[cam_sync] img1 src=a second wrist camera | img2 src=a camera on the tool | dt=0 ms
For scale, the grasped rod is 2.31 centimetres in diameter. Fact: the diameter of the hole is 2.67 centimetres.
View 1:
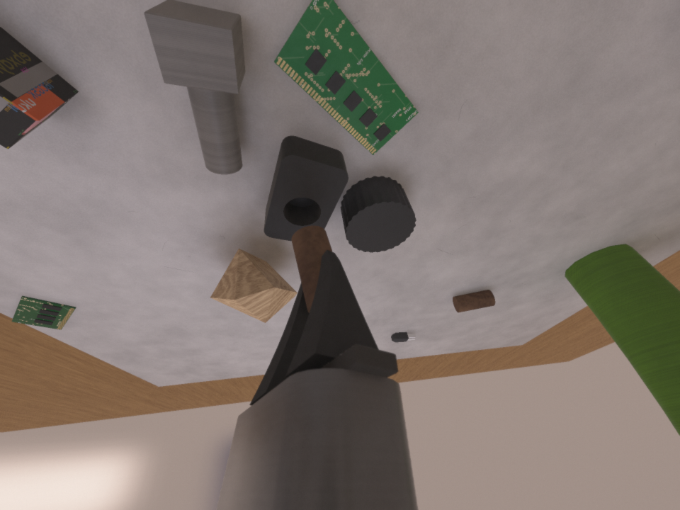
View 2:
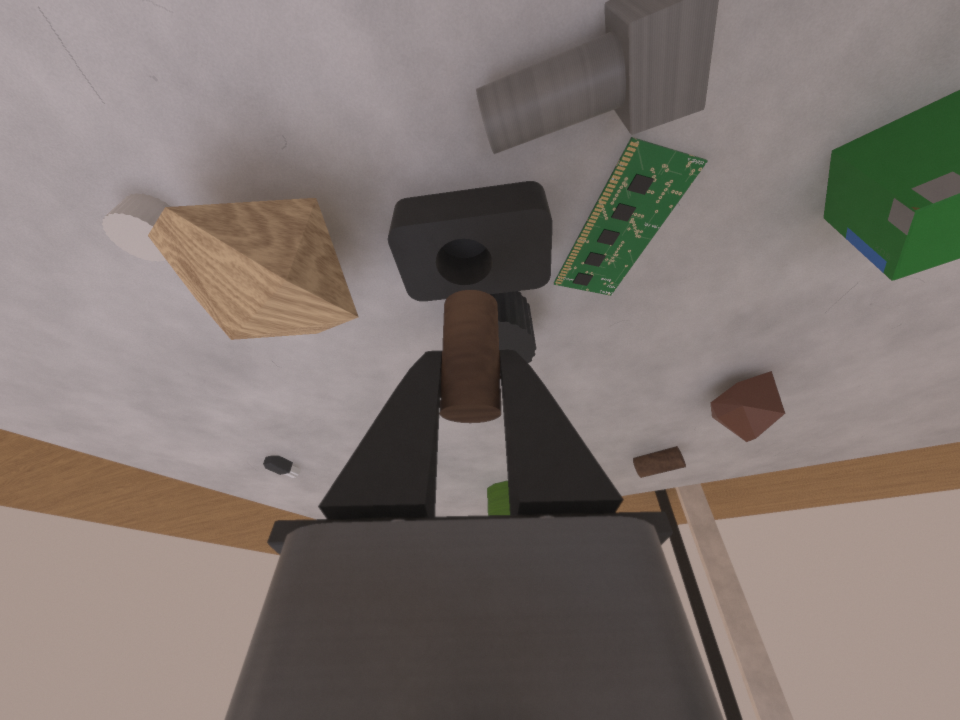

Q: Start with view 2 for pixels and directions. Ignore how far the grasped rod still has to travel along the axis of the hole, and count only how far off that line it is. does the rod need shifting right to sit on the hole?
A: no

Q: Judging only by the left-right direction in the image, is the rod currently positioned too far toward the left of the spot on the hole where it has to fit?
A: No

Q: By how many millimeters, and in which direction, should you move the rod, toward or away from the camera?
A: 2.6 mm toward the camera

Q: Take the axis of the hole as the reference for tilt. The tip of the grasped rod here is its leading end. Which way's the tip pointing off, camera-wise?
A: Toward the camera.

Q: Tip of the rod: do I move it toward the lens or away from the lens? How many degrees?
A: Away from the lens, 11°

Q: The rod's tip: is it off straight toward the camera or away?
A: Toward, by 11°.
